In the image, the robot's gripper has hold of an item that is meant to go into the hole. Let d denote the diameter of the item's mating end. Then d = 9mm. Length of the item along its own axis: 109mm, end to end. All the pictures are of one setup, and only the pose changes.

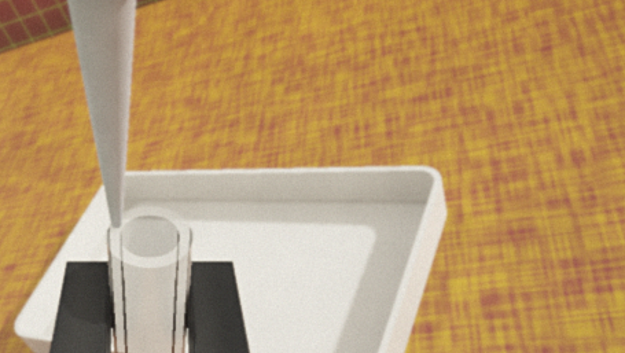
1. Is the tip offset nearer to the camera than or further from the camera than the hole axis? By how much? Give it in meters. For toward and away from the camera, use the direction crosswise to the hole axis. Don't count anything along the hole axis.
Further, 0.0027 m
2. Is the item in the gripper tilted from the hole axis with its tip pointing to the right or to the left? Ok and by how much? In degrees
Right, 1 deg
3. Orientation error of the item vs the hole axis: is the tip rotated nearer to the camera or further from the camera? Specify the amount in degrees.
0 deg
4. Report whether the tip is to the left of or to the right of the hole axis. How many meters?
Left, 0.0052 m
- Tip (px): [116, 224]
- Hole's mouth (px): [149, 235]

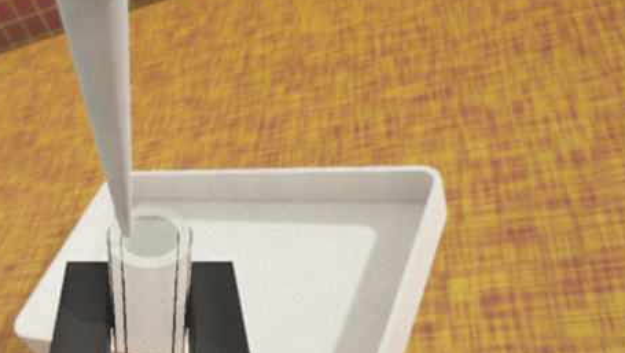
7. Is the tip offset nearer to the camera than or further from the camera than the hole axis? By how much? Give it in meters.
Nearer, 0.0010 m
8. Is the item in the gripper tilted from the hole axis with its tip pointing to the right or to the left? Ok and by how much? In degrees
Right, 5 deg
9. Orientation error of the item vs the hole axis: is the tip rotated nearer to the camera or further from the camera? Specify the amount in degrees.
Nearer, 1 deg
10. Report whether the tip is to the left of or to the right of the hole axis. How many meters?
Left, 0.0035 m
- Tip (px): [126, 233]
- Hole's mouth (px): [149, 235]

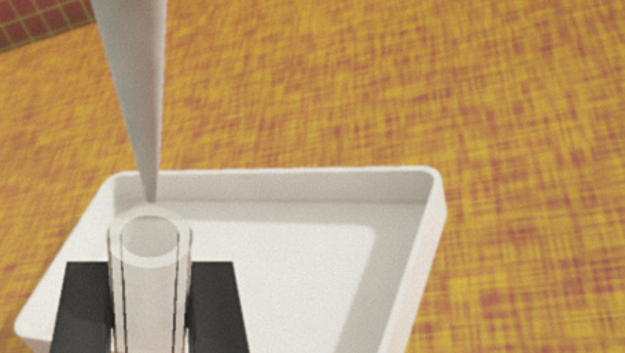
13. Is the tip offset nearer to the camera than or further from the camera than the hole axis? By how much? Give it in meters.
Further, 0.0015 m
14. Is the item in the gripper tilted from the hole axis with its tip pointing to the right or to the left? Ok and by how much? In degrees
Right, 4 deg
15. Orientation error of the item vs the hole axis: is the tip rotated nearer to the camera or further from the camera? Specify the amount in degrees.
Further, 13 deg
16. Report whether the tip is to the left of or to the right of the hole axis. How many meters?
Right, 0.0004 m
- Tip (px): [152, 198]
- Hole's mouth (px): [149, 235]

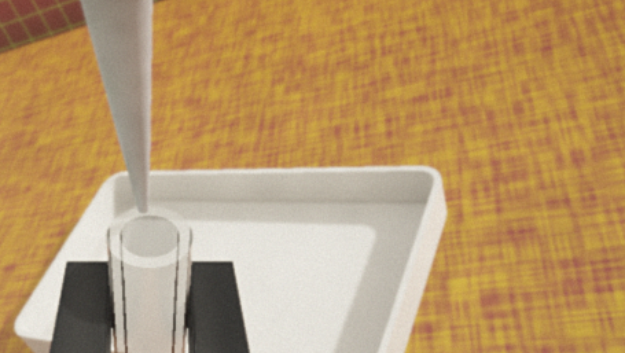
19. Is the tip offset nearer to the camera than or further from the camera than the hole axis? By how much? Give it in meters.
Further, 0.0034 m
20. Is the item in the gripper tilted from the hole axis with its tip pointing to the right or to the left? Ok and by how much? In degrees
Right, 4 deg
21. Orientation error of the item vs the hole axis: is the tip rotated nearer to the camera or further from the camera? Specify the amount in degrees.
Further, 7 deg
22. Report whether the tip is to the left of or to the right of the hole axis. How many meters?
Left, 0.0010 m
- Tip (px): [143, 209]
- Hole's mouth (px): [149, 235]

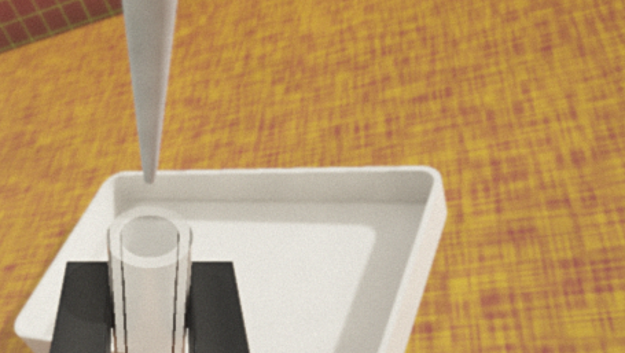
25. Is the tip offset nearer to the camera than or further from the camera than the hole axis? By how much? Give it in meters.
0.0000 m
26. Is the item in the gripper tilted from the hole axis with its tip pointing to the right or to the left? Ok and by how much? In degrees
0 deg
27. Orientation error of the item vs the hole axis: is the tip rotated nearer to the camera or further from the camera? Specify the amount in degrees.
0 deg
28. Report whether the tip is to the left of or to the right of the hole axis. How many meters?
0.0000 m
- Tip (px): [149, 179]
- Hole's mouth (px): [149, 235]

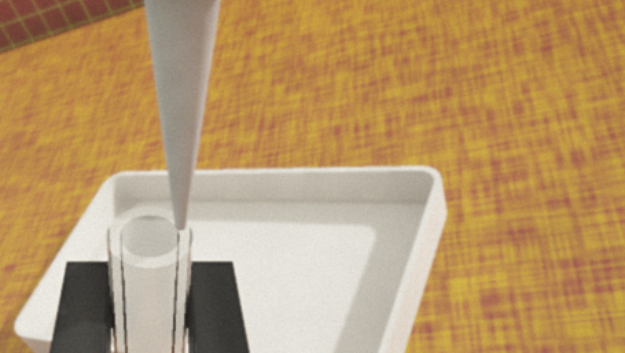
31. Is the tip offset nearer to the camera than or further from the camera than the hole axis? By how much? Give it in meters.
Nearer, 0.0015 m
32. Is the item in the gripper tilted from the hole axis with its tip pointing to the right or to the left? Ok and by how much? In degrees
Right, 2 deg
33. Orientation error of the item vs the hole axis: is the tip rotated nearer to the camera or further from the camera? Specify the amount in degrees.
Further, 6 deg
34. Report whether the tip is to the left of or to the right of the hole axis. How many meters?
Right, 0.0047 m
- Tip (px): [180, 226]
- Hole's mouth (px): [149, 235]

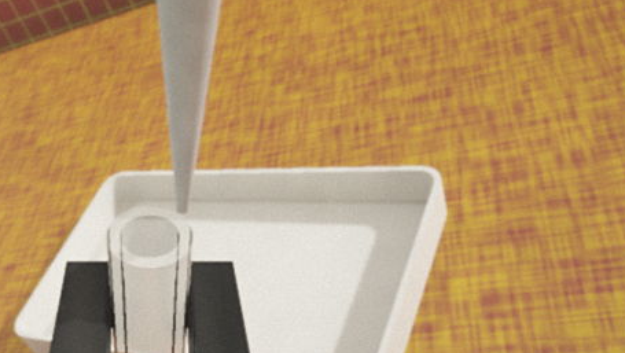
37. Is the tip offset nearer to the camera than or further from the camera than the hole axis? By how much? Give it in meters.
Nearer, 0.0011 m
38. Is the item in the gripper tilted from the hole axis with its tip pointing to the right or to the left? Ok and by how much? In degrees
Right, 1 deg
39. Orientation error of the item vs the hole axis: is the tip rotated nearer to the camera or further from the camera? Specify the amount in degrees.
0 deg
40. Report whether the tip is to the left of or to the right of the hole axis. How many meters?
Right, 0.0049 m
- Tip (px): [182, 209]
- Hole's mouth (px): [149, 235]

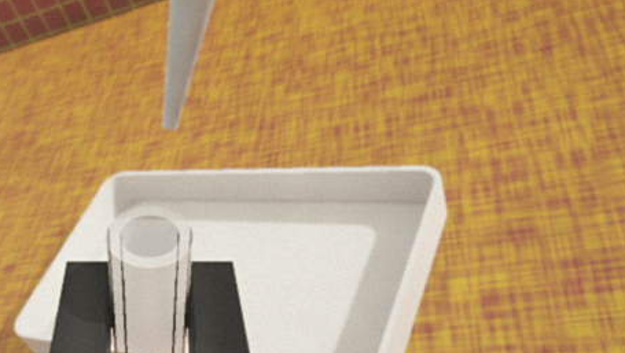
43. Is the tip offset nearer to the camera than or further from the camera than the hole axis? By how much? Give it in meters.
Nearer, 0.0070 m
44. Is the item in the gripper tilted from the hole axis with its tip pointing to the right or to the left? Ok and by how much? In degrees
Left, 7 deg
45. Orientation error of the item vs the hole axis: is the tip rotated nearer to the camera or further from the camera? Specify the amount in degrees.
Further, 1 deg
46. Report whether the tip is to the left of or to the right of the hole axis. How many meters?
Right, 0.0025 m
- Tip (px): [169, 125]
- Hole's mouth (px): [149, 235]
